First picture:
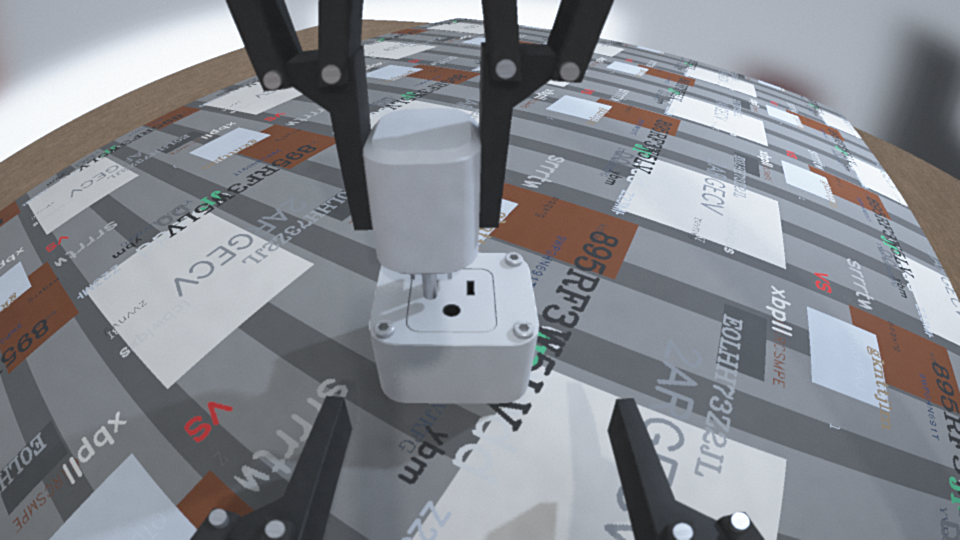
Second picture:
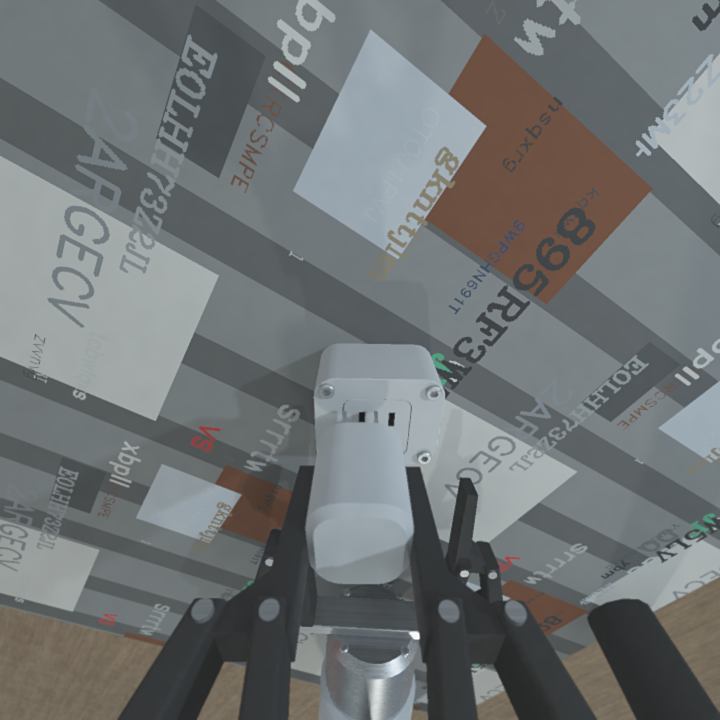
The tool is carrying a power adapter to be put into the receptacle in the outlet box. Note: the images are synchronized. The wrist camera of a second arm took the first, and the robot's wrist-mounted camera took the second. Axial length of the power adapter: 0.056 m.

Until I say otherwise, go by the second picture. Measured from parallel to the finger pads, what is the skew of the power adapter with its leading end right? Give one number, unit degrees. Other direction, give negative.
0.0
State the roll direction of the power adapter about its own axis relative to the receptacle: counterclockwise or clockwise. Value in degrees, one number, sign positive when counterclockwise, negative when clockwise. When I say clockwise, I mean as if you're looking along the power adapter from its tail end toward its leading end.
1.0
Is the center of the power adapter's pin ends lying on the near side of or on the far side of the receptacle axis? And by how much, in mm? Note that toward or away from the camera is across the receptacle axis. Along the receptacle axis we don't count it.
Near side, 4.2 mm
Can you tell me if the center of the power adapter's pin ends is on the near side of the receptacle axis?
Yes
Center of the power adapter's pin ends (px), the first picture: (431, 284)
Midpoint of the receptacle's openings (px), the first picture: (451, 298)
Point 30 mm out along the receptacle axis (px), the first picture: (451, 223)
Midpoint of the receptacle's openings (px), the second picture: (376, 428)
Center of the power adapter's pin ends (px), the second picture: (360, 426)
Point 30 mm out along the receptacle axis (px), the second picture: (380, 483)
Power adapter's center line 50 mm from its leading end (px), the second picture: (359, 533)
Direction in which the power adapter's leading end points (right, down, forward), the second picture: [0.01, -0.48, 0.88]
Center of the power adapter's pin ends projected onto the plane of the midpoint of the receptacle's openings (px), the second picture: (360, 421)
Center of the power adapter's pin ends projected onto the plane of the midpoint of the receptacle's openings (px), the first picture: (431, 290)
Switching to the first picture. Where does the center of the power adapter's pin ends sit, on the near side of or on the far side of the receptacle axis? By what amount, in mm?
Far side, 4.1 mm
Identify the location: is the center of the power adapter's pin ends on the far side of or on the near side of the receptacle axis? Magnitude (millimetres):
Far side, 4.1 mm
